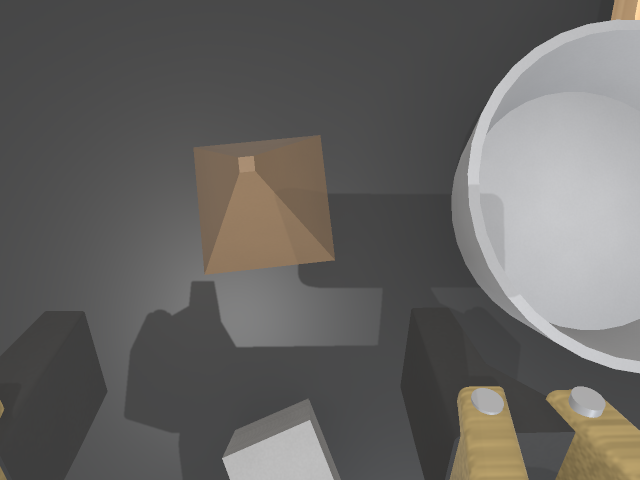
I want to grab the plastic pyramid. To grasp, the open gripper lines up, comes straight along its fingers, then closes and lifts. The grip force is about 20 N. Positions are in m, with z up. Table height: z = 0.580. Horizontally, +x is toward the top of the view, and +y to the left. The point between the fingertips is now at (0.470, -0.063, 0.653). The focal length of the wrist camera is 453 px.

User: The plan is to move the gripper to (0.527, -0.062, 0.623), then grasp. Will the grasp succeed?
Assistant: Yes.

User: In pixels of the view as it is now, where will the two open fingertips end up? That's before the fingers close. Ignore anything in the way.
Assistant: (152, 136) and (376, 137)

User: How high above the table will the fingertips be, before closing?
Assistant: 0.043 m

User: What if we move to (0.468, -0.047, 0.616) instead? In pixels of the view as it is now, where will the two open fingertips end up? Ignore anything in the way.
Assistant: (98, 342) and (322, 339)

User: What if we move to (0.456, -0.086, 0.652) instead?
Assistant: (209, 423) and (510, 417)

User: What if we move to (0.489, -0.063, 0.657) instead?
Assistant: (93, 260) and (407, 259)

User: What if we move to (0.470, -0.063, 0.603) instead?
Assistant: (168, 332) and (369, 330)

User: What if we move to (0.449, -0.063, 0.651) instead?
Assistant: (97, 459) and (404, 452)

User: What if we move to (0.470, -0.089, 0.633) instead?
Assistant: (239, 345) and (488, 342)

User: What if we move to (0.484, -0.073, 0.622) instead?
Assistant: (185, 288) and (412, 286)
